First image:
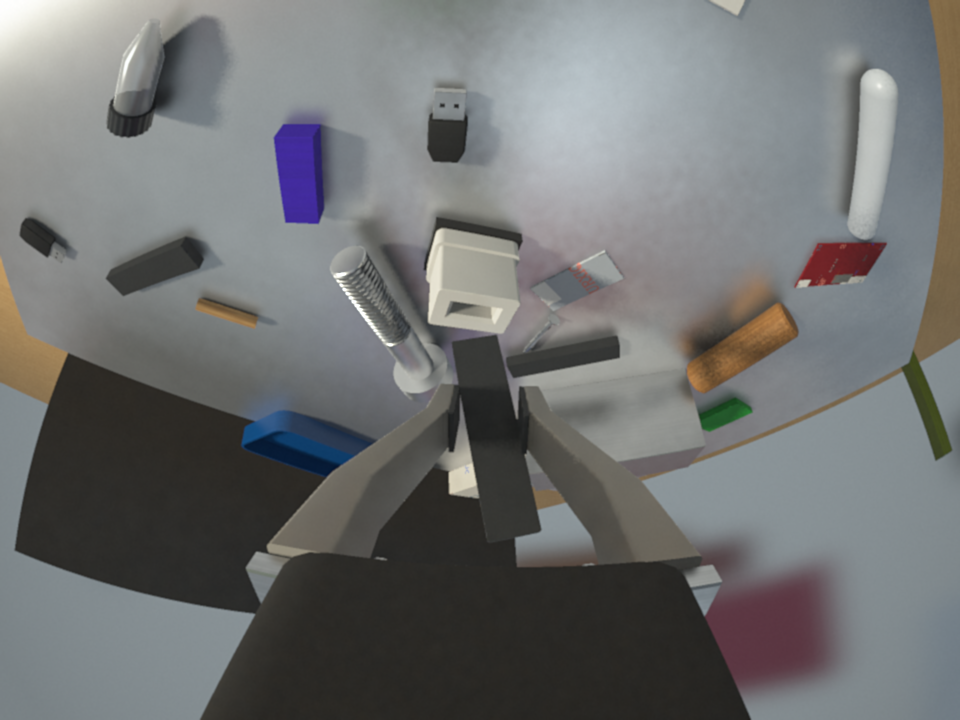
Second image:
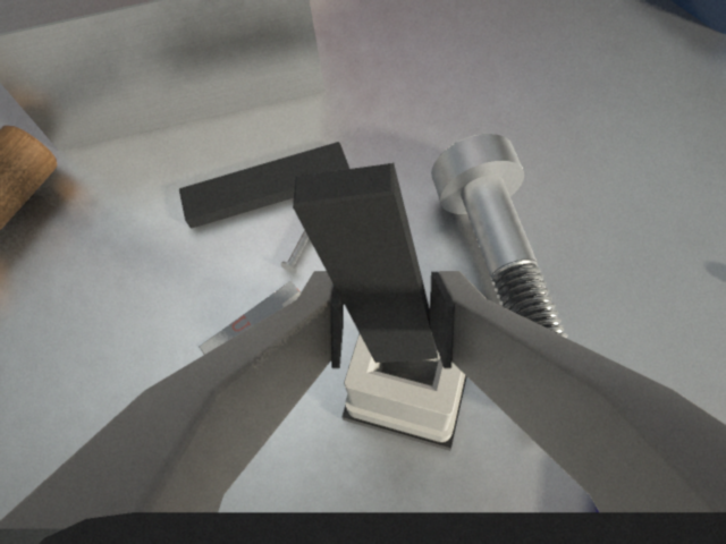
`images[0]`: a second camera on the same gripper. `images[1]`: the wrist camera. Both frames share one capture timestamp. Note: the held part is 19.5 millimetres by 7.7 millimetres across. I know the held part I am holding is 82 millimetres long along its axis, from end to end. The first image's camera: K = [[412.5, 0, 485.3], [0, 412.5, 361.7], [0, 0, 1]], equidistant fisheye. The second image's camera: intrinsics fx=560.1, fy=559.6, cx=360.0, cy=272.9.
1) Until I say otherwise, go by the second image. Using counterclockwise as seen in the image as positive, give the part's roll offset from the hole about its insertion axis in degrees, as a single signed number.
16

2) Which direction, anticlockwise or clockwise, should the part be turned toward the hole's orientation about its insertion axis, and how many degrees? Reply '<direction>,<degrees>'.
clockwise,16

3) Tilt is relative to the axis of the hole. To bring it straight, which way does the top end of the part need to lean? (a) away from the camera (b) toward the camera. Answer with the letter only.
b

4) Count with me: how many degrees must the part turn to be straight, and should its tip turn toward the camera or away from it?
4 degrees, away from the camera.

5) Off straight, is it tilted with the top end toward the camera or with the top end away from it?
Top away

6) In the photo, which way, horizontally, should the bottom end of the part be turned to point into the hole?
Left

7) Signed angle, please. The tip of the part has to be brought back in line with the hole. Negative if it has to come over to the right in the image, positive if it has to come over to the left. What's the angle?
8°

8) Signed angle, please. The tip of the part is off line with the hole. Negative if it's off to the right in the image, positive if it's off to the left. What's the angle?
-8°
